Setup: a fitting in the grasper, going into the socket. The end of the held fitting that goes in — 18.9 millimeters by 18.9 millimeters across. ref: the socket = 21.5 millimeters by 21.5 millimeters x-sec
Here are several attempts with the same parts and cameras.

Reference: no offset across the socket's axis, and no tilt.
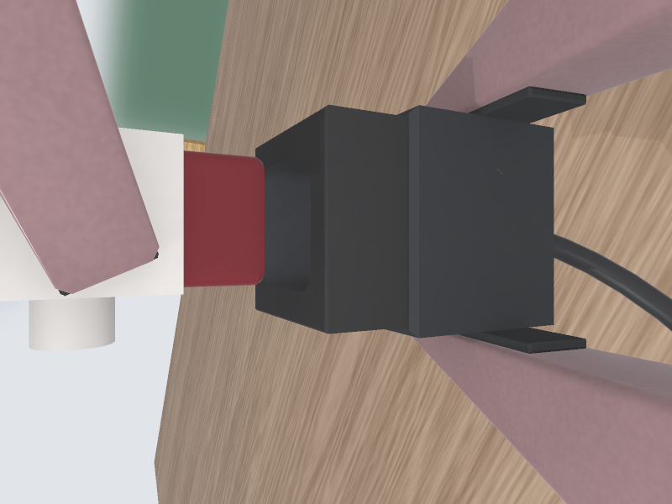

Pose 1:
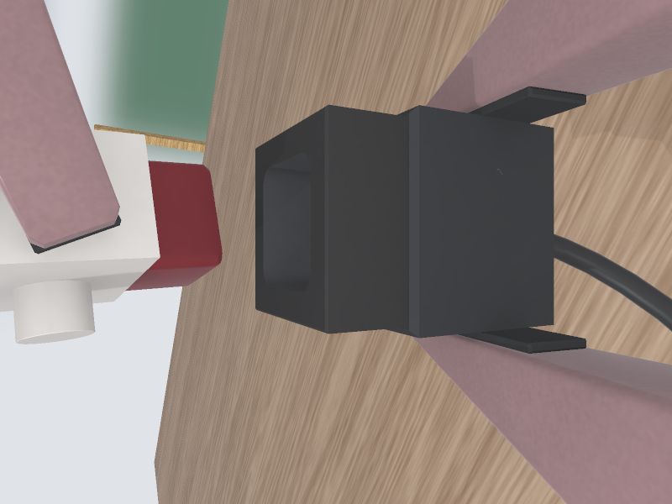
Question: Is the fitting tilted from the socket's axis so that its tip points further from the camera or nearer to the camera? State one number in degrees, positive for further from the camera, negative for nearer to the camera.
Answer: 9.1

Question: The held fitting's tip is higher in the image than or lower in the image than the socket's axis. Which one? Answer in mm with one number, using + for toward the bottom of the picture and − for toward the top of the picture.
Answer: 0.9

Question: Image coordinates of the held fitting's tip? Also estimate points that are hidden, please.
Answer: (198, 227)

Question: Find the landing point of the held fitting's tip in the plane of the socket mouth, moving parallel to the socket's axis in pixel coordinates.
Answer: (252, 229)

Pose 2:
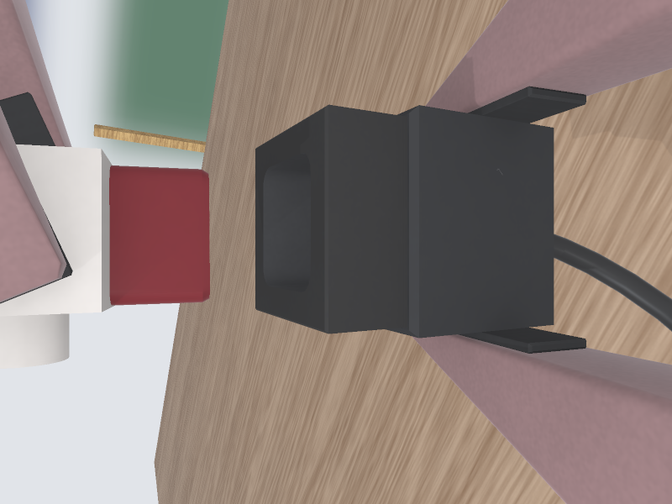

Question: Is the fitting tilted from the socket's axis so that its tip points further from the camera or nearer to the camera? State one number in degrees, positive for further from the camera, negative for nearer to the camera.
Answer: -9.9

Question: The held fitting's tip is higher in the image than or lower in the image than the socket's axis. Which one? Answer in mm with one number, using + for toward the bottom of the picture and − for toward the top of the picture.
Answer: 2.5

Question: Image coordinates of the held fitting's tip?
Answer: (206, 238)

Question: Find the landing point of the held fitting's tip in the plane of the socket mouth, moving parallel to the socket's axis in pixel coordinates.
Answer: (283, 239)

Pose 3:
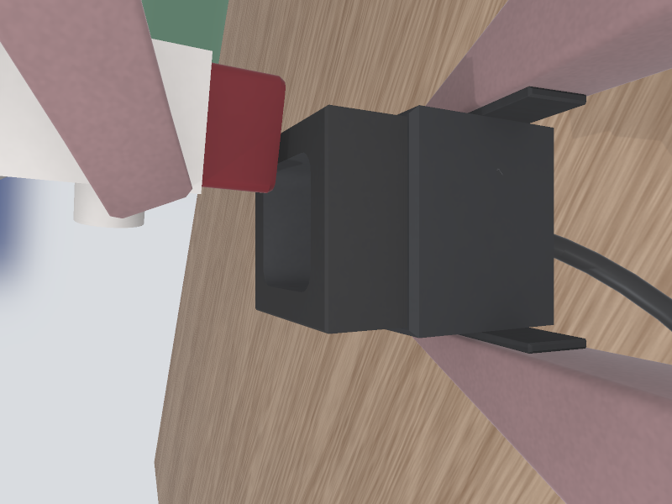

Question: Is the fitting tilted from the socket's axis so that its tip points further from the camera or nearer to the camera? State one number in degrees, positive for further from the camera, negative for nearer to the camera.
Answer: -3.9

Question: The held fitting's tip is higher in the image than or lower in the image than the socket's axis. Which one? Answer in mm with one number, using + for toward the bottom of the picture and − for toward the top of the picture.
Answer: -14.9

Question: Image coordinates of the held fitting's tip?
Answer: (266, 135)

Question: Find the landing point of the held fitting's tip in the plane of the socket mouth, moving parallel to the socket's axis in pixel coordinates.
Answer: (271, 136)

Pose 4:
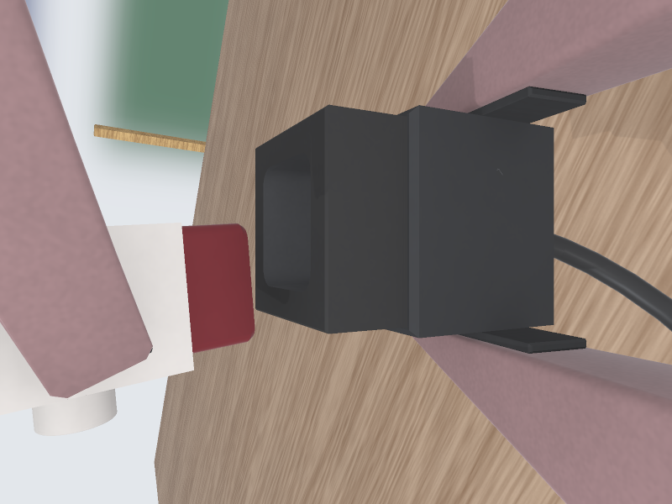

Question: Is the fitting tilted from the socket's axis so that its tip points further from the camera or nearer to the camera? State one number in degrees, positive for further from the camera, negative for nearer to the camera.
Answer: 9.2

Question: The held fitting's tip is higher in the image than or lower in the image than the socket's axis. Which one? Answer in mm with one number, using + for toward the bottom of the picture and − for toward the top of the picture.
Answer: 9.4

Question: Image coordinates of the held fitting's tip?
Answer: (227, 280)

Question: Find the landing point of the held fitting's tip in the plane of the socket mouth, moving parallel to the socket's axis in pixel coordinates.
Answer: (271, 279)

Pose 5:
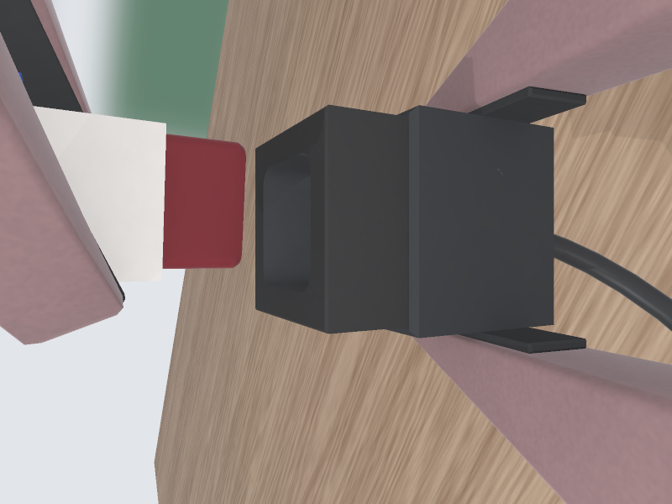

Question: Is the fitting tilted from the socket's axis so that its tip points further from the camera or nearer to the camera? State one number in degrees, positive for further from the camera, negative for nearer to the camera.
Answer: 2.7

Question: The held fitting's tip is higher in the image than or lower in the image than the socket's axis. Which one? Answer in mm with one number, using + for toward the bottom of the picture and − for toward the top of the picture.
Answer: -3.0

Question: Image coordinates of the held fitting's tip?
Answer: (225, 204)

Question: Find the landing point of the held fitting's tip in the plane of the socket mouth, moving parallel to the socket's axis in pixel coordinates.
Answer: (278, 207)

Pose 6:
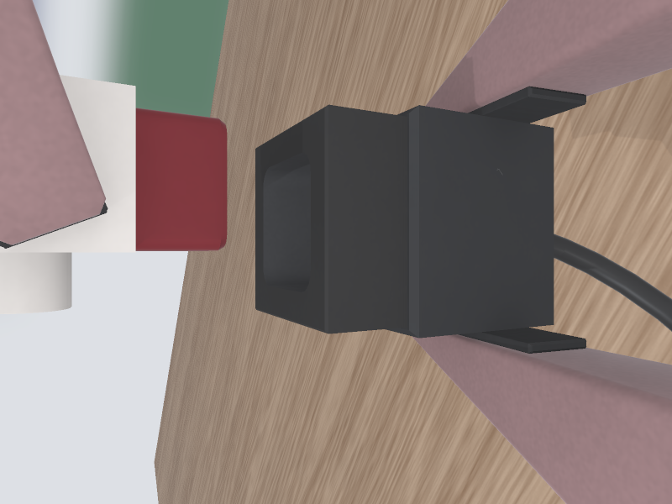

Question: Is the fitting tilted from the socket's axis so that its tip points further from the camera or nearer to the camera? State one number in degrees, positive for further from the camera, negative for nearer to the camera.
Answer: 0.5

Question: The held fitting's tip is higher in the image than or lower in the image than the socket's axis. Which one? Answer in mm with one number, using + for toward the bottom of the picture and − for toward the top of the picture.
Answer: -5.0

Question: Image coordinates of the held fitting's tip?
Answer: (211, 190)

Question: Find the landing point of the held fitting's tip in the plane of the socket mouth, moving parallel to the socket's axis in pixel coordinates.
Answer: (283, 194)

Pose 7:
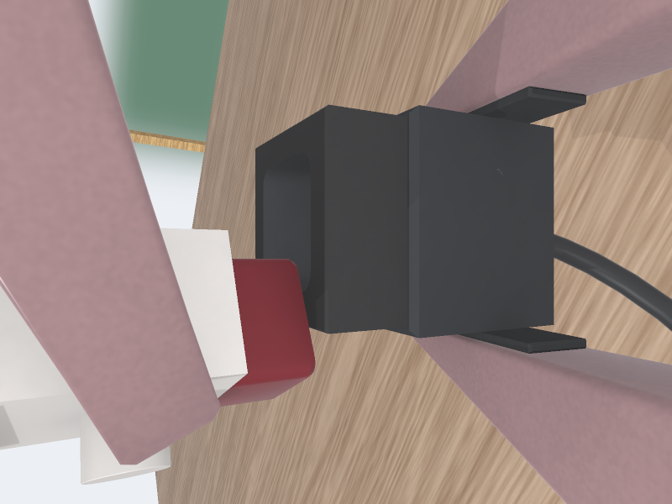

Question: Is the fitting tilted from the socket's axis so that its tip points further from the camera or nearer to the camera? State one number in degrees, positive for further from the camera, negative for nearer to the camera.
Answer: 2.0

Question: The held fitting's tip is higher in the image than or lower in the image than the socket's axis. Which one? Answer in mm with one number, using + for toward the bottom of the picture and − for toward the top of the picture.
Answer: 17.5

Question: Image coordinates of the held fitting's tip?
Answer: (284, 330)

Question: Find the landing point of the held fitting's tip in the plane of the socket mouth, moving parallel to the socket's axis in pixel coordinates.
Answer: (287, 330)
